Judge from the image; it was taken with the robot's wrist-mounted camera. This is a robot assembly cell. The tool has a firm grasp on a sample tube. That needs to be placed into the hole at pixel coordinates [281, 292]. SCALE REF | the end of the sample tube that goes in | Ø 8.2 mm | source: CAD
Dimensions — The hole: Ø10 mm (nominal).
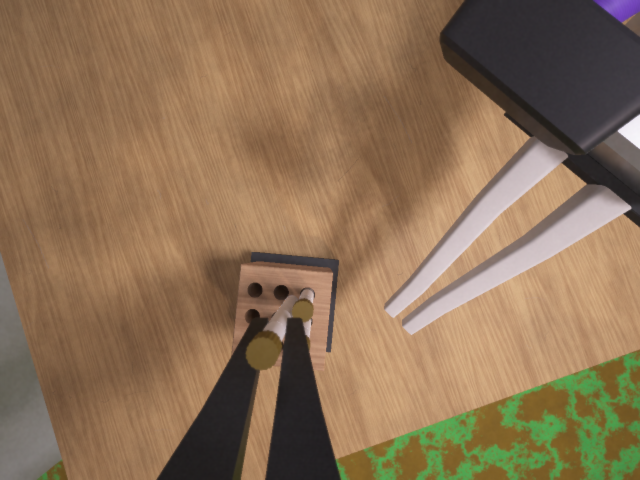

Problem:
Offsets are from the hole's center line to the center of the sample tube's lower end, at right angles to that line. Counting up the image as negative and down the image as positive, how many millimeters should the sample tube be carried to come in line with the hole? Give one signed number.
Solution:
-5.2 mm

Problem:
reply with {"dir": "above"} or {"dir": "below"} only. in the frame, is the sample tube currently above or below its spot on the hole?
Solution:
{"dir": "below"}

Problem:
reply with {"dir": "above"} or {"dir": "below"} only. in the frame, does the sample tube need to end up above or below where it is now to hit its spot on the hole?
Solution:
{"dir": "above"}

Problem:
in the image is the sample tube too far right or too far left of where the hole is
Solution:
too far right

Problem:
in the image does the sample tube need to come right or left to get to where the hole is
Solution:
left

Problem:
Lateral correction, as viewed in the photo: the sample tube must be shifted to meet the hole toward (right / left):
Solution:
Left
